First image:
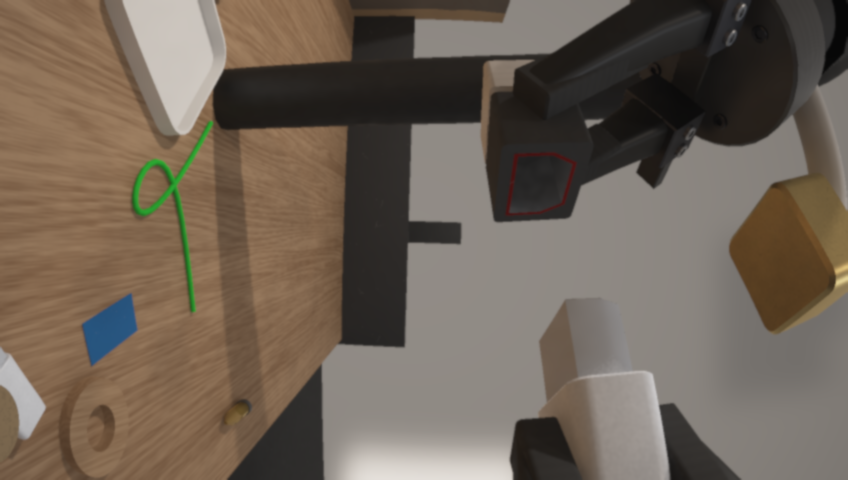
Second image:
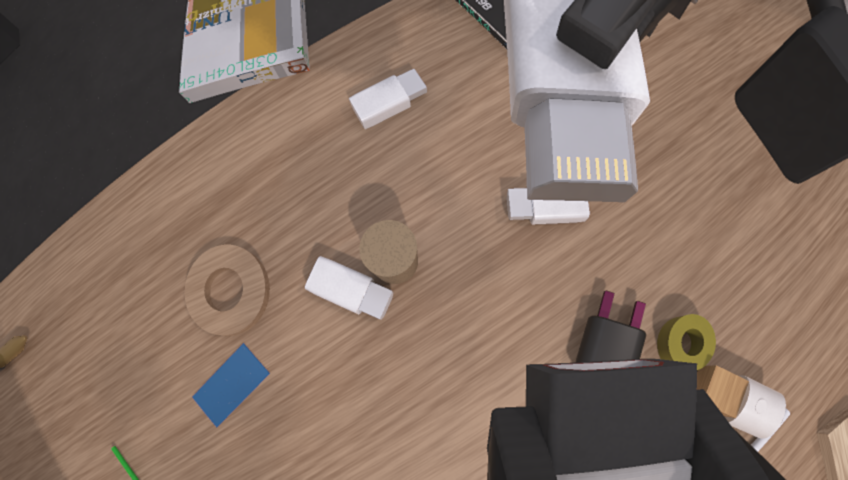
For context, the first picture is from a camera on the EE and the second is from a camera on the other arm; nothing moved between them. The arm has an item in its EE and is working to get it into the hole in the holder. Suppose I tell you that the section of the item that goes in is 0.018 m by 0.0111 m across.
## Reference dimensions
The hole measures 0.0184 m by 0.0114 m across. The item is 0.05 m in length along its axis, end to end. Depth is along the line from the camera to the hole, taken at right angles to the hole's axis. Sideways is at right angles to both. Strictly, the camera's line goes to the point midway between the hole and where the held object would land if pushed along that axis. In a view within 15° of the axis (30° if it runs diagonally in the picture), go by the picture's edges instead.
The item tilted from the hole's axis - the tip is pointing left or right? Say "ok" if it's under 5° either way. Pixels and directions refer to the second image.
ok
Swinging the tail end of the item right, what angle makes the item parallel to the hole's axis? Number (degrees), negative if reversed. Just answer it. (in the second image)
-1
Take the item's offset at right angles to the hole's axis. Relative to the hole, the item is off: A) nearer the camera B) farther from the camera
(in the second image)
A
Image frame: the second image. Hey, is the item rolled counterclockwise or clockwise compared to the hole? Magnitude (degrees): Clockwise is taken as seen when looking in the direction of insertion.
clockwise, 5°
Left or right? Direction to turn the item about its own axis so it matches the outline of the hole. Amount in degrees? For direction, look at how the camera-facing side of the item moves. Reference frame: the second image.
right, 5°
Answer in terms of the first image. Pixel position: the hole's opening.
(540, 185)
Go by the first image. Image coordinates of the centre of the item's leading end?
(578, 319)
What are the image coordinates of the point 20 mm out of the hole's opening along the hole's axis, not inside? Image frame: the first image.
(558, 270)
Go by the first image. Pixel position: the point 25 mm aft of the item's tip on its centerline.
(599, 453)
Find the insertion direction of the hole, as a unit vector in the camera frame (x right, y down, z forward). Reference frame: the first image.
[-0.02, -0.84, 0.54]
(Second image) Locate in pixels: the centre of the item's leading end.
(585, 192)
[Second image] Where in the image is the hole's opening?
(608, 365)
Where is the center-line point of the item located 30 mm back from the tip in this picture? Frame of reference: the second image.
(570, 38)
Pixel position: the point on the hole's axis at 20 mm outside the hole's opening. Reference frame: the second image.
(606, 245)
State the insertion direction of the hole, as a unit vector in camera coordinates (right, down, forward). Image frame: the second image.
[-0.01, 0.99, -0.17]
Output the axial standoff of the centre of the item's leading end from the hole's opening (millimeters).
28.2 mm
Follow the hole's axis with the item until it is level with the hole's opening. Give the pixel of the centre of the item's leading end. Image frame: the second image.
(590, 368)
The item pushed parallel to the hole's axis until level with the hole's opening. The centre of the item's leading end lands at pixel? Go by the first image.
(552, 198)
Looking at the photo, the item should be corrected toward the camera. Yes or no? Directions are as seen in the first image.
Yes
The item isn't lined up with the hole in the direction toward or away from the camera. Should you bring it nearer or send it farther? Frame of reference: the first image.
Nearer
